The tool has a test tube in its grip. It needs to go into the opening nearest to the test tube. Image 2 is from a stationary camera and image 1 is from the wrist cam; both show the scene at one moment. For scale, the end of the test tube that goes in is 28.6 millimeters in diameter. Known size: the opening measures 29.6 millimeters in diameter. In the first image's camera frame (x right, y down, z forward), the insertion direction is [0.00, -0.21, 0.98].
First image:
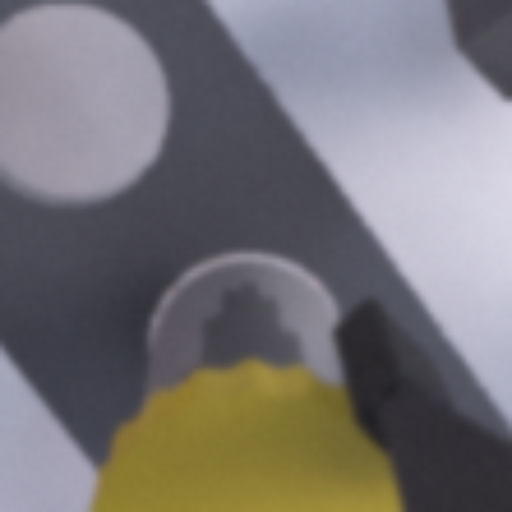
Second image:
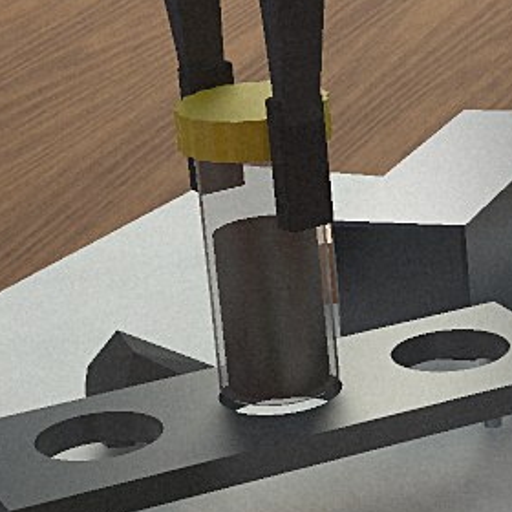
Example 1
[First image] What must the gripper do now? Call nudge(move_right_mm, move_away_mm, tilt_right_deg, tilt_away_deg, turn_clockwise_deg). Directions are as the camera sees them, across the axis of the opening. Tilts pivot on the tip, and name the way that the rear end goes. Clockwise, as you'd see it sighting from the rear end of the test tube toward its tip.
nudge(0.0, 0.0, 0, 0, 0)
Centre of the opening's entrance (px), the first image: [247, 349]
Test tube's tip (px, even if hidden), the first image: [247, 352]
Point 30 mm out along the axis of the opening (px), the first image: [251, 416]
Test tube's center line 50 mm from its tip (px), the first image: [254, 479]
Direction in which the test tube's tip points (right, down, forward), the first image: [0.00, -0.21, 0.98]
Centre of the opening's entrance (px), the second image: [280, 391]
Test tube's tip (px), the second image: [280, 385]
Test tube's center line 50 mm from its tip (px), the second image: [260, 186]
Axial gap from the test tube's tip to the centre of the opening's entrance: 1.4 mm
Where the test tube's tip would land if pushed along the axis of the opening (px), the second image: [280, 391]
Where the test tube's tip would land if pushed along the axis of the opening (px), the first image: [247, 349]
